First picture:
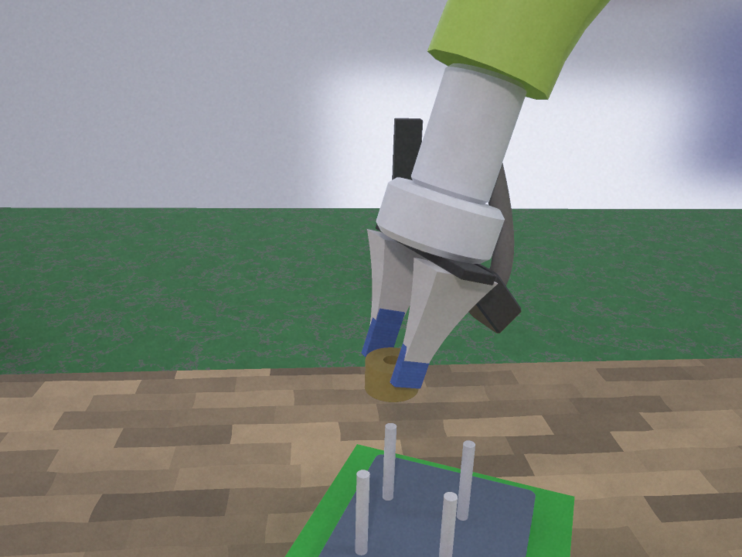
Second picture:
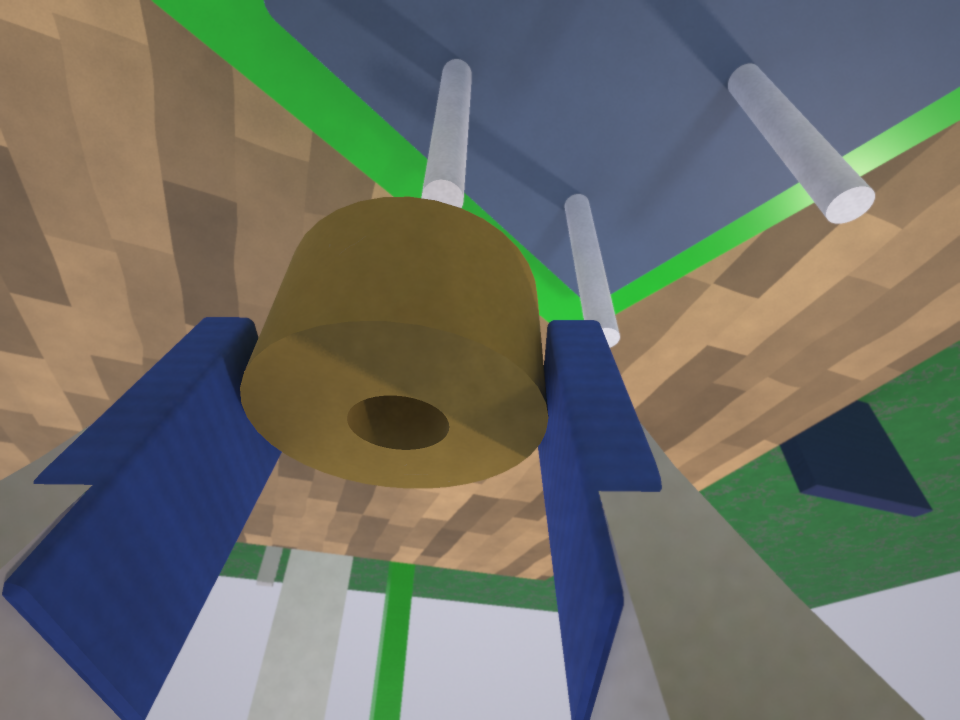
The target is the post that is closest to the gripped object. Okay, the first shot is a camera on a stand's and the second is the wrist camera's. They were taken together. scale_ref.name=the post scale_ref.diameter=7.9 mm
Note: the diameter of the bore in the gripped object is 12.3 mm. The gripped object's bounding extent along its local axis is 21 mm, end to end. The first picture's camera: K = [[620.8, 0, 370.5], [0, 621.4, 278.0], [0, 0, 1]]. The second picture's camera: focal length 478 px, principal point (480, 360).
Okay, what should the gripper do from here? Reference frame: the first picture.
Move the gripped object 2.0 mm towards the camera. Then guide it straight on.
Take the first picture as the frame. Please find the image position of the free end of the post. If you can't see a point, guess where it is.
(390, 426)
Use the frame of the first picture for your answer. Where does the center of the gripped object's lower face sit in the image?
(391, 388)
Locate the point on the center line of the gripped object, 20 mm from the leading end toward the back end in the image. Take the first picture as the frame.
(392, 361)
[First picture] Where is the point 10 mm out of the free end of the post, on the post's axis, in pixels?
(391, 413)
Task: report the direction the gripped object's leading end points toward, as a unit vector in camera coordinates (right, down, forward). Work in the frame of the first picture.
[-0.03, 0.93, 0.35]
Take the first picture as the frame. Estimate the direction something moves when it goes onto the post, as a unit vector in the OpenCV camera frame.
[-0.03, 0.93, 0.35]
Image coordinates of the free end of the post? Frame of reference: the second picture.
(442, 199)
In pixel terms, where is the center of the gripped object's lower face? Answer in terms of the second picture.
(416, 304)
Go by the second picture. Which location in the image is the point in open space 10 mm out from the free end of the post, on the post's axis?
(438, 230)
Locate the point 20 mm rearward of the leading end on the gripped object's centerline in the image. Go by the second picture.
(399, 417)
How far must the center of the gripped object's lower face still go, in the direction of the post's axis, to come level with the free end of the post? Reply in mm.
28.8 mm
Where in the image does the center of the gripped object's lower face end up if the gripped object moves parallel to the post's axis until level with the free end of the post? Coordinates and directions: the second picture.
(431, 197)
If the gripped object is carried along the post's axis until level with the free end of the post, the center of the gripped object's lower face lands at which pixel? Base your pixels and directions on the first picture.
(389, 424)
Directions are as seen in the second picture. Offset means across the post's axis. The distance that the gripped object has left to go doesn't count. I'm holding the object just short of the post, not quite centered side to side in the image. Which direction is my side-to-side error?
Leftward.
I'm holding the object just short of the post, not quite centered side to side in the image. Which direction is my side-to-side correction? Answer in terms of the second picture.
Rightward.
